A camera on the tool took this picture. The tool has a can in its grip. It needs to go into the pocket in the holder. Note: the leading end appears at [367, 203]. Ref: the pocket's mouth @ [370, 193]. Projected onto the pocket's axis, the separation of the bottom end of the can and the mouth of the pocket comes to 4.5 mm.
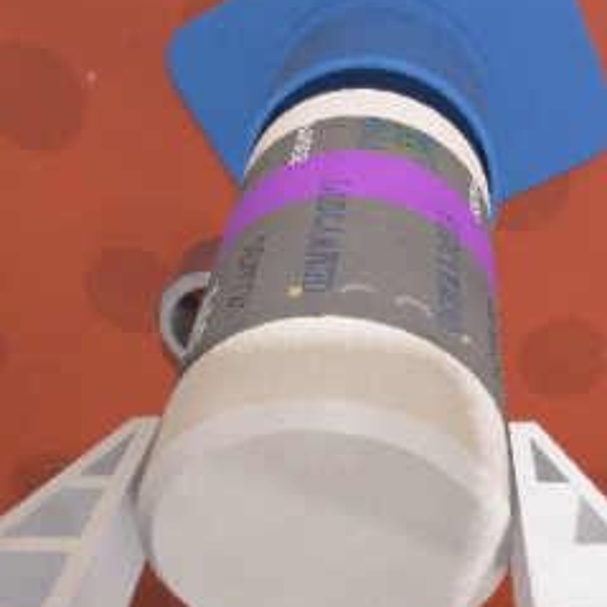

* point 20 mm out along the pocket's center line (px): [362, 245]
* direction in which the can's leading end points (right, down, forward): [0.00, -0.67, 0.75]
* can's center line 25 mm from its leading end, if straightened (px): [356, 273]
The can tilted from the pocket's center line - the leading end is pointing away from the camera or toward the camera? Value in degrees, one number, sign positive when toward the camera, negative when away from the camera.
7
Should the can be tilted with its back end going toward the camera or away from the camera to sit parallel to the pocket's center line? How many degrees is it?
7° toward
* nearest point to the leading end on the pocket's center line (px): [368, 203]
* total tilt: 7°
